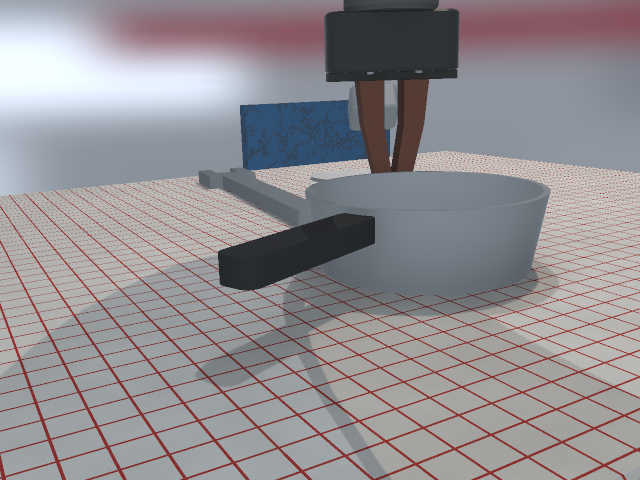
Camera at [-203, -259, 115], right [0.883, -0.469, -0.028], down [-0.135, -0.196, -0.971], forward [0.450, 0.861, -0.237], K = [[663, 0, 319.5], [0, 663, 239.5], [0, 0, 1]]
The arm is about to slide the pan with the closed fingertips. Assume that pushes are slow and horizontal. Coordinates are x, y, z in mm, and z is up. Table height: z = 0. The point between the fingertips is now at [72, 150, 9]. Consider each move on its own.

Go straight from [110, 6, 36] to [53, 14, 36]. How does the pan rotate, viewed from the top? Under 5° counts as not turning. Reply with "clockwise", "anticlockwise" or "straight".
clockwise

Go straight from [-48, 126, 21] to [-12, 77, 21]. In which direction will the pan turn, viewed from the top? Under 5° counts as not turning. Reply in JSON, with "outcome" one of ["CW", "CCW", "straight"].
{"outcome": "CCW"}

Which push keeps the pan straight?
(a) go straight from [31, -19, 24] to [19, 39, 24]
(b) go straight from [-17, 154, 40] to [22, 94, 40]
(b)

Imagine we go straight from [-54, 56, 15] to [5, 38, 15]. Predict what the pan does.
It slides, and turns counterclockwise by about 20° (seen from above).
